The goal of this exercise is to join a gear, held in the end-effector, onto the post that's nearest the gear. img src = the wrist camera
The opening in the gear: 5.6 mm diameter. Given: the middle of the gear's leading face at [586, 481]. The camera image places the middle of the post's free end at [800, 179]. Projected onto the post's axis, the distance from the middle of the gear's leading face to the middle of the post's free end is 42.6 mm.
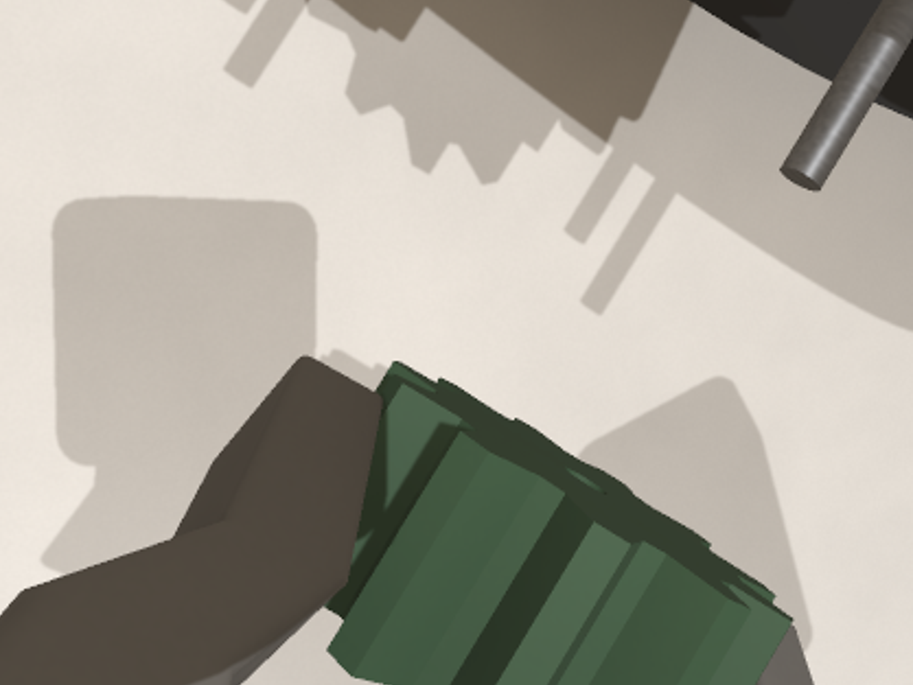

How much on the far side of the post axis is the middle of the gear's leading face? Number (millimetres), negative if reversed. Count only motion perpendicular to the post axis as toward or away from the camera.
-1
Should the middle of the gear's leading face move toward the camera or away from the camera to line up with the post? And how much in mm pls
Away, 1 mm
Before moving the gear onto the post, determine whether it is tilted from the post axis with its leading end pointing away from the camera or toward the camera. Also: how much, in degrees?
0 deg
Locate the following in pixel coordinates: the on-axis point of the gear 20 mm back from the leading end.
[494, 633]
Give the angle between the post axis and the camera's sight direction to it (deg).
73 deg
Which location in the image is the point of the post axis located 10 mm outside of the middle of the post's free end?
[755, 252]
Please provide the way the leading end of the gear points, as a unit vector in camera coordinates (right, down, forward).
[0.52, -0.85, 0.05]
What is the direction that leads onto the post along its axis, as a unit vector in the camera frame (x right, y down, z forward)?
[0.53, -0.85, 0.05]
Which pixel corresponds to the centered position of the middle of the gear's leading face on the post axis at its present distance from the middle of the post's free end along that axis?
[608, 494]
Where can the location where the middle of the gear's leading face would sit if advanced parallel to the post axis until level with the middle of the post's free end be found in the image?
[778, 165]
